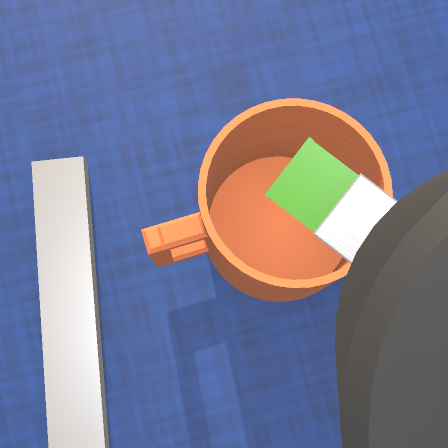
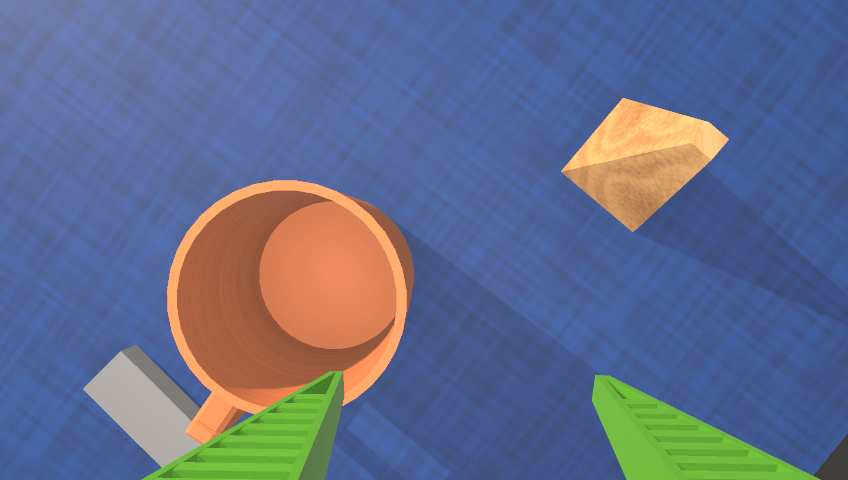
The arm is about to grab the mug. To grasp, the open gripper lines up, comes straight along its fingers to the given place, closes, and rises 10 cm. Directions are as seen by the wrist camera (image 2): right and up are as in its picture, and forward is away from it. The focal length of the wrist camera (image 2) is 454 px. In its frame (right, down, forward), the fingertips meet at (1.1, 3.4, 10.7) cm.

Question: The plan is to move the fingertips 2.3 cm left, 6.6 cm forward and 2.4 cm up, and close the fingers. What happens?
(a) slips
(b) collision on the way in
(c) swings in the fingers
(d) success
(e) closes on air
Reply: d
